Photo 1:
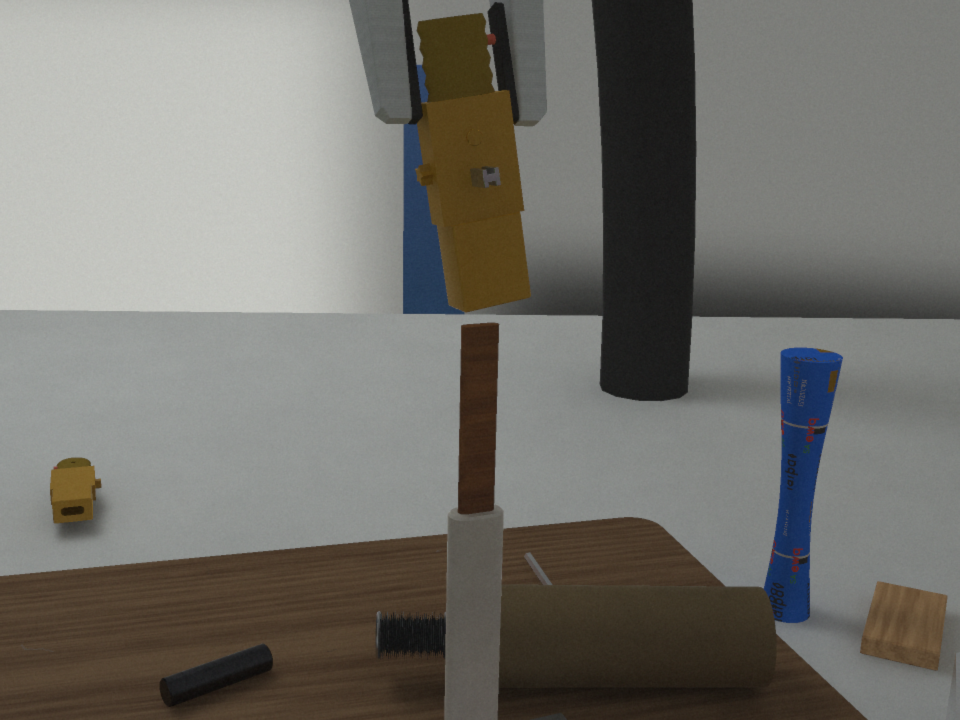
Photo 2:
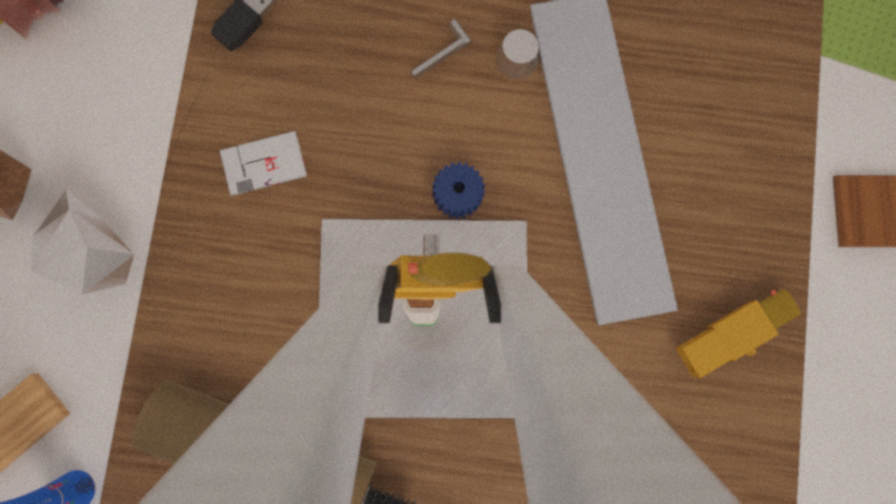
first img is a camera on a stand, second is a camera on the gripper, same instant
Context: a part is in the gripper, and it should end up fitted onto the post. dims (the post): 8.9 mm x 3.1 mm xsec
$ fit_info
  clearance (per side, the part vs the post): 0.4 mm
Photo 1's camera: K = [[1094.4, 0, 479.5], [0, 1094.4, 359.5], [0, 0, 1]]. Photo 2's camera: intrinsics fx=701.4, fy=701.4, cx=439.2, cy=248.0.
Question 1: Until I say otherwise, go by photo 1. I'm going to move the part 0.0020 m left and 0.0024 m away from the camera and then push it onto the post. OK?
No. Tilt the part's tail end 9 deg right, pivoting on its leading end. Then make that move, and push it straight on.
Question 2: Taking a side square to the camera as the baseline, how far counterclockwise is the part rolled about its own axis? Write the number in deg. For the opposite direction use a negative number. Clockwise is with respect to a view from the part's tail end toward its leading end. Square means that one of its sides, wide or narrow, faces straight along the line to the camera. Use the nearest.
22
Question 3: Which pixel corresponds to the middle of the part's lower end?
[489, 301]
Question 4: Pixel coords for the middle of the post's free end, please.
[480, 324]
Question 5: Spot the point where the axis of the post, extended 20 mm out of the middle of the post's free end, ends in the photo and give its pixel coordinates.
[482, 235]
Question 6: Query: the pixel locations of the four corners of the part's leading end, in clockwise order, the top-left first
[447, 305], [512, 290], [532, 297], [465, 313]
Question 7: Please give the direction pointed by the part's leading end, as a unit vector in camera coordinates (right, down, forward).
[0.14, 0.95, 0.27]
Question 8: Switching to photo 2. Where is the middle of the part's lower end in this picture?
[416, 281]
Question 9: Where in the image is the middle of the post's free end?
[419, 293]
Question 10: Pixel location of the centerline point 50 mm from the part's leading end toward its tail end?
[447, 270]
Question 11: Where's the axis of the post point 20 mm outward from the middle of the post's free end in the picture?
[418, 287]
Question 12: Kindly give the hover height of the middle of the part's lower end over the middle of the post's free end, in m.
0.0058 m
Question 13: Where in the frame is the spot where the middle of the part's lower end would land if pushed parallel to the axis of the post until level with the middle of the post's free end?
[416, 283]
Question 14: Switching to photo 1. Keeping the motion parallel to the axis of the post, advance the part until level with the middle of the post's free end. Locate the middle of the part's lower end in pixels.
[489, 327]
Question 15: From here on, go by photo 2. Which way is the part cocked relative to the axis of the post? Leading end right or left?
left
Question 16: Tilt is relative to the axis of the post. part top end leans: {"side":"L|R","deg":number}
{"side":"R","deg":9}
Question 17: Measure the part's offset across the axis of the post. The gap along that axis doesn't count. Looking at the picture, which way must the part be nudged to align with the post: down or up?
Down
